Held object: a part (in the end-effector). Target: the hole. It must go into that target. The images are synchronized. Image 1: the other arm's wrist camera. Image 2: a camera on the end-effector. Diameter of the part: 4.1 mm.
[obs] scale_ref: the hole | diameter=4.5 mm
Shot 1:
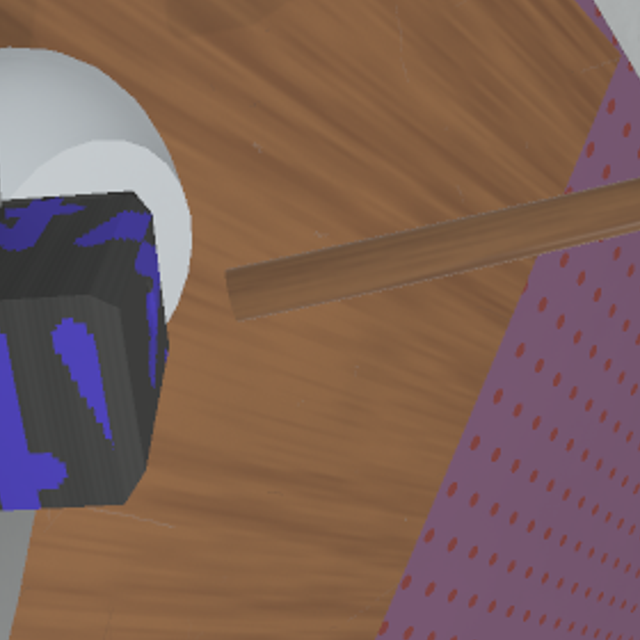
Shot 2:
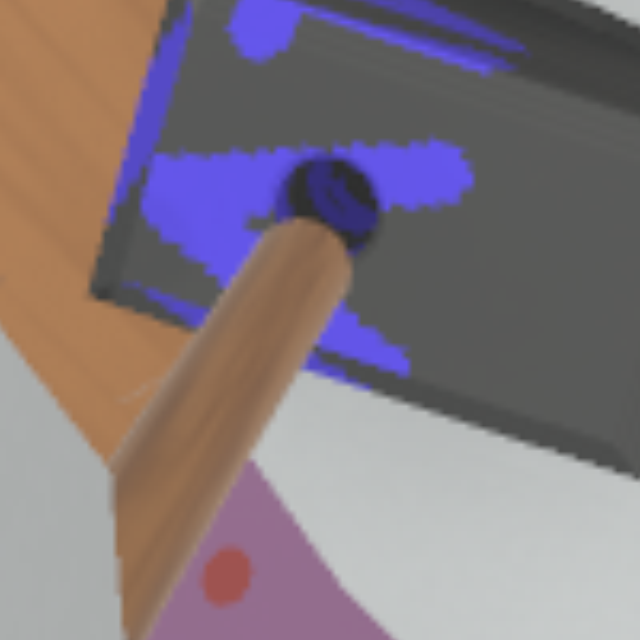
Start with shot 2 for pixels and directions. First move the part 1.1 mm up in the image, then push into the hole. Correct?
Not yet. Swing the part's rear end 8° up in the image, pivoting on its tip. Then make that move, and push it straight in.
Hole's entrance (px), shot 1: (151, 310)
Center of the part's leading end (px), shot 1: (232, 295)
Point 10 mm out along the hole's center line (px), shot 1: (280, 300)
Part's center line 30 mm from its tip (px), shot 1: (614, 209)
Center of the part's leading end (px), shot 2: (301, 267)
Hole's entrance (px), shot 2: (324, 211)
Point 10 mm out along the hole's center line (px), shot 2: (274, 257)
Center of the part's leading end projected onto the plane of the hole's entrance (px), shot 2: (332, 238)
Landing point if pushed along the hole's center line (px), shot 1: (149, 301)
